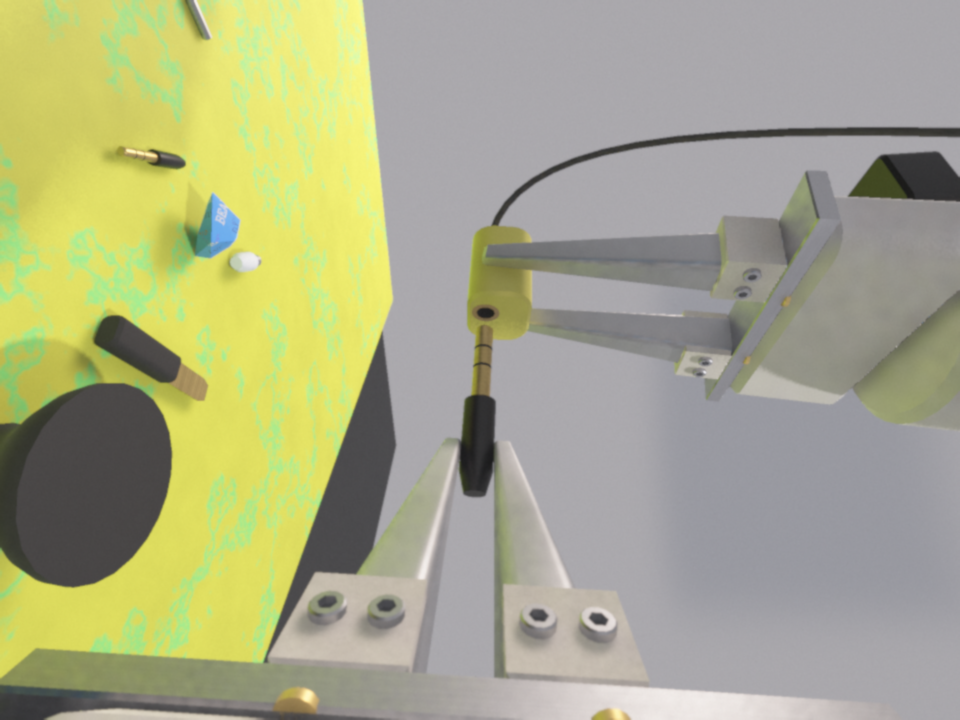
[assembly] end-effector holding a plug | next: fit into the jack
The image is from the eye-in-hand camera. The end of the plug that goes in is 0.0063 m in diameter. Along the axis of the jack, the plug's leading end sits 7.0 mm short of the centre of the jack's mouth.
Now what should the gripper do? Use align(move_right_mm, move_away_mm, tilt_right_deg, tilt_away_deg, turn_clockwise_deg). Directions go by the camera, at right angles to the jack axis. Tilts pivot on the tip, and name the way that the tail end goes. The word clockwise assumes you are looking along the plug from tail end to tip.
align(0.0, 0.0, 0, 0, 0)
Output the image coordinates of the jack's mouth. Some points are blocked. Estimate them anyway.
(485, 312)
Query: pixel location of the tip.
(484, 328)
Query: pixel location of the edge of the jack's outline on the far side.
(485, 318)
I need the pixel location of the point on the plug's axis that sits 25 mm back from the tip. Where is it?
(480, 388)
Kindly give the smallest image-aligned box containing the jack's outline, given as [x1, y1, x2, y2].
[476, 307, 494, 318]
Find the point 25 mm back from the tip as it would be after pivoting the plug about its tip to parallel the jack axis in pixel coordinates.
(480, 388)
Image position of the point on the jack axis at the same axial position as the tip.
(484, 328)
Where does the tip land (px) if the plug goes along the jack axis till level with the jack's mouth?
(485, 312)
